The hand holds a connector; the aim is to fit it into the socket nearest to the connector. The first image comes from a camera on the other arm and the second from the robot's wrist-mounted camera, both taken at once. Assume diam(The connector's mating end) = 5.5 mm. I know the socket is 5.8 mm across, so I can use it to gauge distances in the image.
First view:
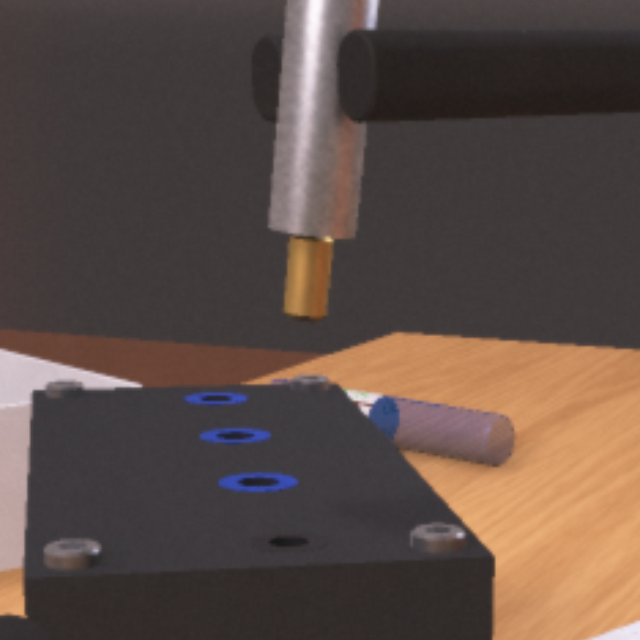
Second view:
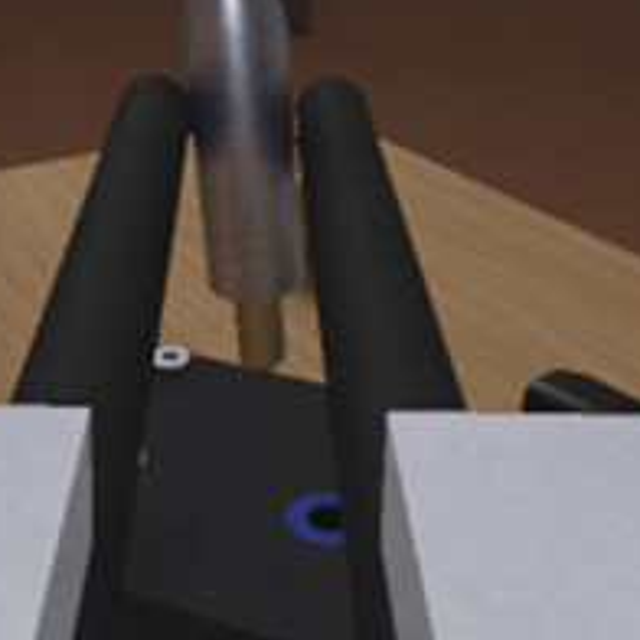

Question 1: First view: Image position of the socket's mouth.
x=258, y=482
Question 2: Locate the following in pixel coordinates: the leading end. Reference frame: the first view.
x=304, y=319
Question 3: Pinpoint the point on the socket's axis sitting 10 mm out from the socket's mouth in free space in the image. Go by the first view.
x=256, y=408
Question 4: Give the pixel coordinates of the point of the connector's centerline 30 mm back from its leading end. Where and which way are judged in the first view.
x=326, y=73
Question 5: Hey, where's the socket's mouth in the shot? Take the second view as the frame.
x=329, y=517
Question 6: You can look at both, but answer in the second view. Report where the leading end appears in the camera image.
x=263, y=362
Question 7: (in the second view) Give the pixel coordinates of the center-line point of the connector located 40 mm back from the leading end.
x=234, y=34
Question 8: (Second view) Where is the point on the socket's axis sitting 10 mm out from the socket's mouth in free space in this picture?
x=330, y=445
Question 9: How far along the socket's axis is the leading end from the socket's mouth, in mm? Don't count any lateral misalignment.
23 mm
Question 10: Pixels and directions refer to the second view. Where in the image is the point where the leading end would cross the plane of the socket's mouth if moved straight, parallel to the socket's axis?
x=264, y=530
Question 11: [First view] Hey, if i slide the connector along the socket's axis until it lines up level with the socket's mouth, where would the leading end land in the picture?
x=306, y=491
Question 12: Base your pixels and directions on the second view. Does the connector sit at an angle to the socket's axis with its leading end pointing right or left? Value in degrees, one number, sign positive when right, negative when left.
4
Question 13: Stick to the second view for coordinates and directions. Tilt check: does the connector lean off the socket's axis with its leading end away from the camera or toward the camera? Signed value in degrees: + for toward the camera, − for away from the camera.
-4
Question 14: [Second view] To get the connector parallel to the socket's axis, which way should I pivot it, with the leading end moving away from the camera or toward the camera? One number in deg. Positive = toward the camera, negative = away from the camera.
4
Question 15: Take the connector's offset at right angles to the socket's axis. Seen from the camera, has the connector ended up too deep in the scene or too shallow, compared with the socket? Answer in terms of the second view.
Too shallow
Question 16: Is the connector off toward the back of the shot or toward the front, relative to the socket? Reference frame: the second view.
Toward the front
